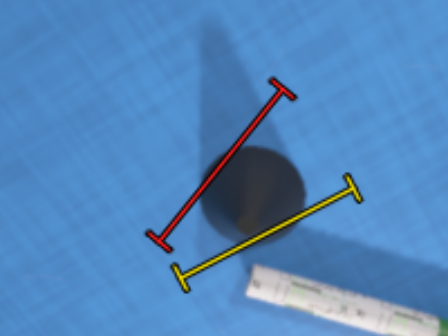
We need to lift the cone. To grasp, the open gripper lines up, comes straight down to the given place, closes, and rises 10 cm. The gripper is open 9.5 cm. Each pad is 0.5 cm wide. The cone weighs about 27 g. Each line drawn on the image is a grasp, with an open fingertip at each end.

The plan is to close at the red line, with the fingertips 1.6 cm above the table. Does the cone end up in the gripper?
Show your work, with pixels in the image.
Open fingertips: [159, 241] and [282, 89]
Way in: clear.
Between the pads: nothing. They close 0.5 cm to the side of it.
Answer: No.
